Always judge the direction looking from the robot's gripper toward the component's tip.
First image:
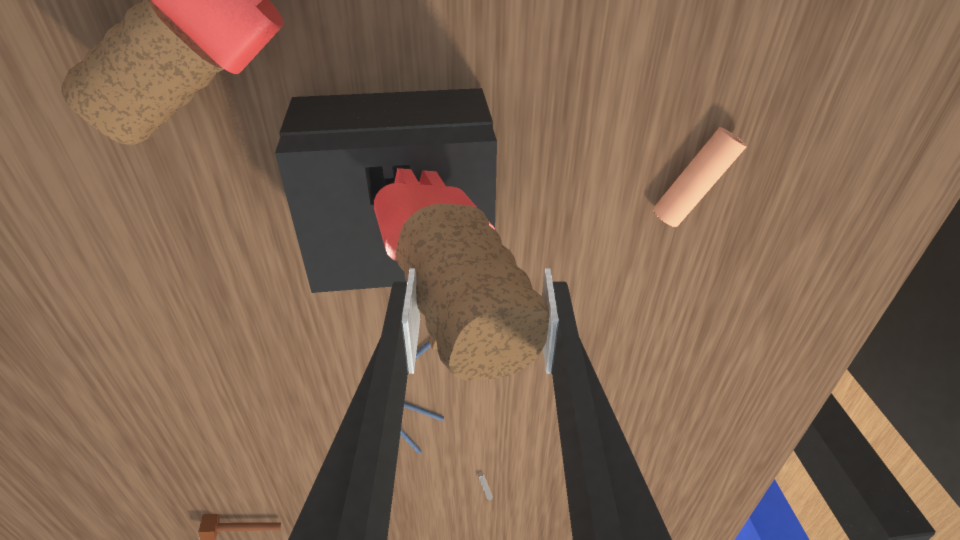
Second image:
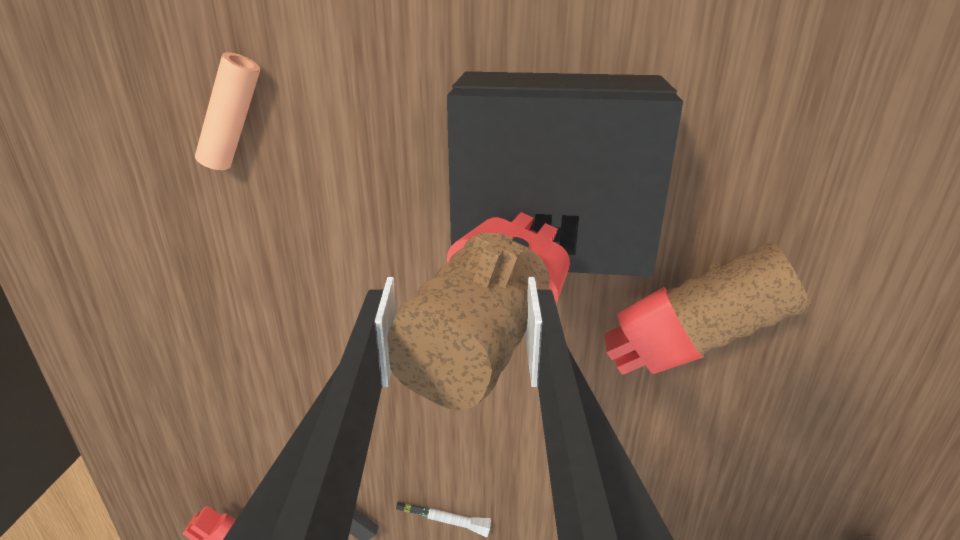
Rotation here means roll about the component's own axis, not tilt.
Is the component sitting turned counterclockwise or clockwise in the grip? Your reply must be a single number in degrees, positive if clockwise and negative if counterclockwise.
+17
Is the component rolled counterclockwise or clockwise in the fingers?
Clockwise
